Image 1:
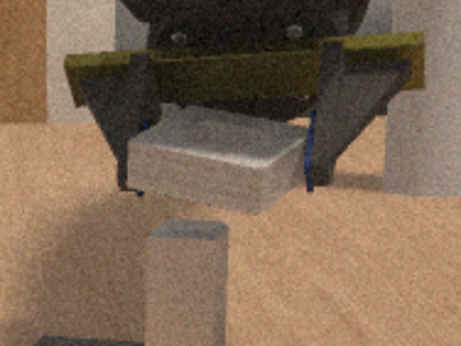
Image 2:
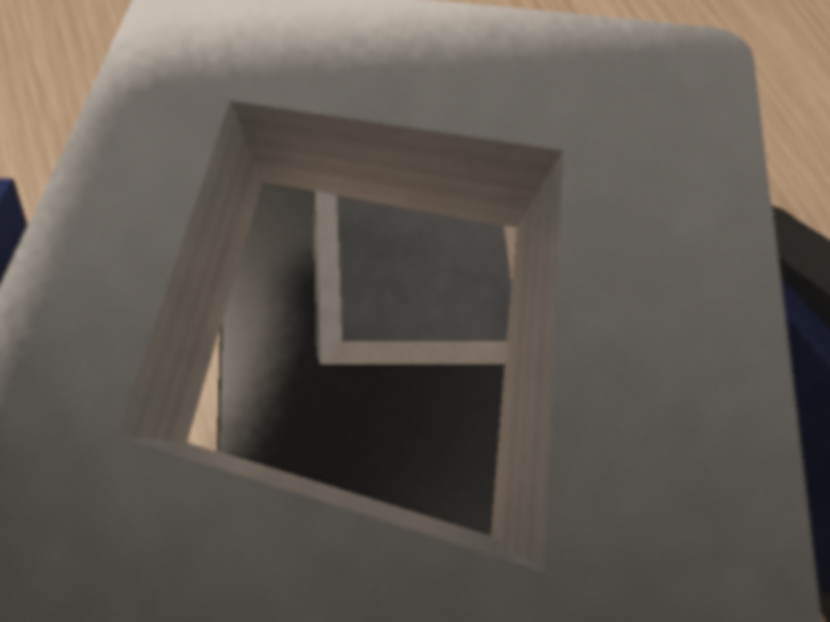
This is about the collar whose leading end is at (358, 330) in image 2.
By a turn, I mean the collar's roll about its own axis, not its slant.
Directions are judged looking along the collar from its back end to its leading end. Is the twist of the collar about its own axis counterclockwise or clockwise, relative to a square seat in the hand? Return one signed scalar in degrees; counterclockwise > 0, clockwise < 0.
-15

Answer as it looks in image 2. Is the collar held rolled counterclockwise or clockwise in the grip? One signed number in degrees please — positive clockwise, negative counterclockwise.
15

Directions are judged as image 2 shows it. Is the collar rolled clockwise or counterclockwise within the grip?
Clockwise

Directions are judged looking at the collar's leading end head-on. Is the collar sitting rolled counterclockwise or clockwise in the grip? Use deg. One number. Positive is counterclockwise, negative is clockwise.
15

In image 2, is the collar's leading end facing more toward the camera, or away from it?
Away
